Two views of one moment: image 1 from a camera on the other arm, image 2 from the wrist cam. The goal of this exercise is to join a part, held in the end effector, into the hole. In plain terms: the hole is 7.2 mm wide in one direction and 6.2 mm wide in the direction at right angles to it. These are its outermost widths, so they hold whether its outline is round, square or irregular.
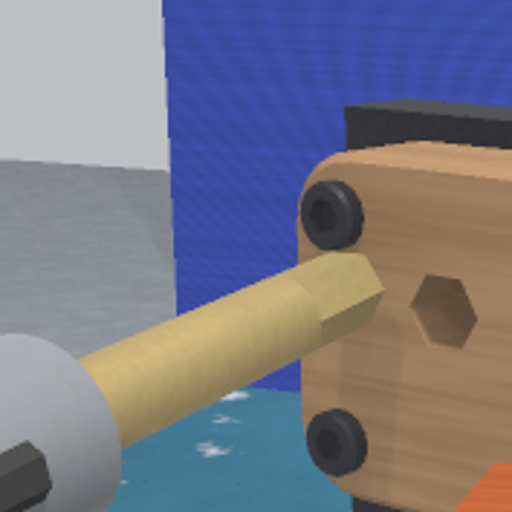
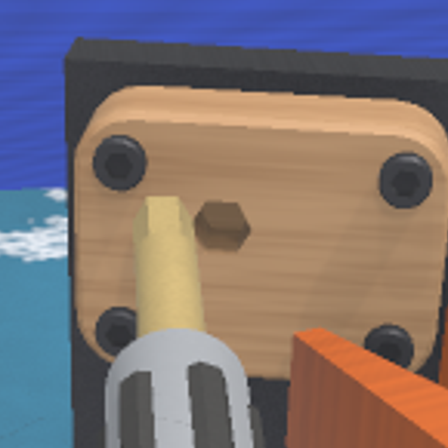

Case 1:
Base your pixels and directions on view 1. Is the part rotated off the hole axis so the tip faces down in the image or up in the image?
Up
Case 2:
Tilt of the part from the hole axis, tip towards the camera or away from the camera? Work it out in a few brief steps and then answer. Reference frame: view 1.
Tip at (352, 285)
30 mm back along its center line: (116, 396)
If it were straight, that would be at (64, 357)
The difference has a component of 33.5 px towards the camera
At about 9.33 px/mm, that's 33.5 / 9.33 = 3.6 mm
Its tail end leans asin(3.6 / 30) = 7° that way, so its tip points away from the camera
Answer: Away
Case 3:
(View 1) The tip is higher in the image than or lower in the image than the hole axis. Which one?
Higher
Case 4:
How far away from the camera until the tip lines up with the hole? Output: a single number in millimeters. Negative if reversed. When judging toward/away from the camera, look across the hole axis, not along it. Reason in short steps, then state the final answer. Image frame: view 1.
View 1: tip at (352, 285), hole at (443, 313)
View 2: tip at (162, 219), hole at (220, 228)
Let g be the gap along the axis, d the offset away from view 1's camera, and s the offset downward in view 1
s ≈ -4.2 mm
In view 1 it looks 6.6 mm out along the axis: 0.64 g + 0.77 d + 0.02 s = 6.6
In view 2 it looks -6.5 mm across the axis (right is positive): -0.86 d + 0.51 s = -6.5
Solving: g = 4.3 mm, d = 5.1 mm
Answer: -5.1
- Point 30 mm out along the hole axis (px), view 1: (175, 390)
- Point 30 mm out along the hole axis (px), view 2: (194, 337)
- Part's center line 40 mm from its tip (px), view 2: (177, 404)
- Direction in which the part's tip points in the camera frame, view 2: [-0.06, -0.64, 0.77]
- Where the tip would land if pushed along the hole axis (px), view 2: (166, 205)
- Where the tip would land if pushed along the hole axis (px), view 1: (385, 277)
